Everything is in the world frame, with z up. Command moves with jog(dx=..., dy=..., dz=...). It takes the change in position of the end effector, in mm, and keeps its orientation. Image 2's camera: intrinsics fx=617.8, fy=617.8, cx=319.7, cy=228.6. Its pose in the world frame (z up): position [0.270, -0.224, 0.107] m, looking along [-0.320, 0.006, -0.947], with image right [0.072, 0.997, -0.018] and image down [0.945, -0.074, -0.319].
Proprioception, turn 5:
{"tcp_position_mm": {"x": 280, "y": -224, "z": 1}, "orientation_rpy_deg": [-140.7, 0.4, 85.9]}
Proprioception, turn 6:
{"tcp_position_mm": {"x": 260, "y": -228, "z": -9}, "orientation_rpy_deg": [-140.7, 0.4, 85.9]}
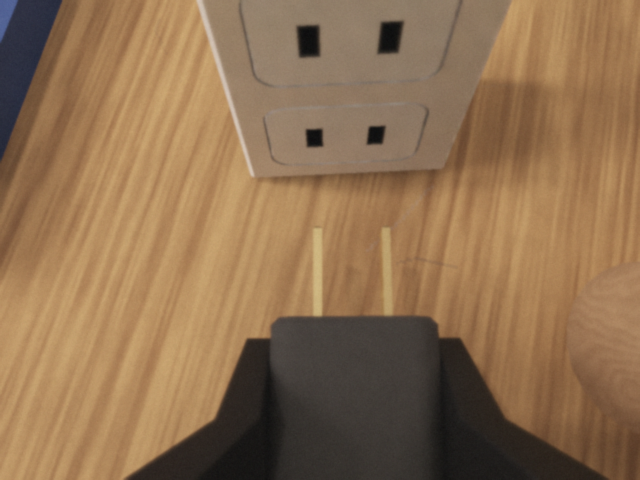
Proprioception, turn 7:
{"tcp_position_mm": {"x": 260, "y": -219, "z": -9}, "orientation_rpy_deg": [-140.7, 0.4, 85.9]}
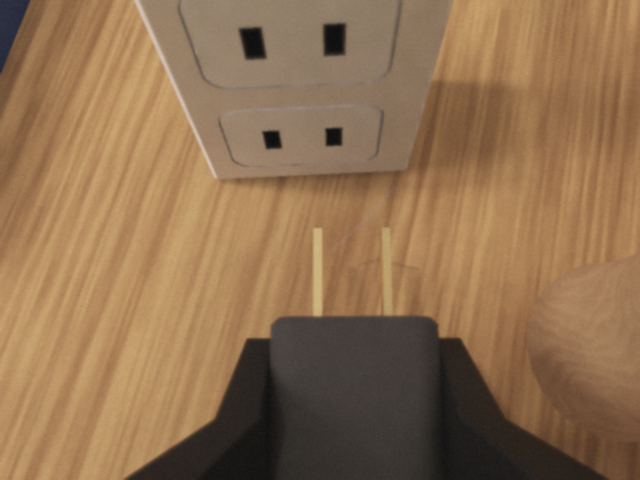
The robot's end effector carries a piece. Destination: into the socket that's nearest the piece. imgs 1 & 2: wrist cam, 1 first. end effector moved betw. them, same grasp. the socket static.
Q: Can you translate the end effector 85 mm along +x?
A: jog(dx=85, dy=0, dz=0)
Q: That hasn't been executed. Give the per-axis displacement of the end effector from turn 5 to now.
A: {"x": -20, "y": 5, "z": -10}
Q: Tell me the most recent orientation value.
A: [-140.7, 0.4, 85.9]
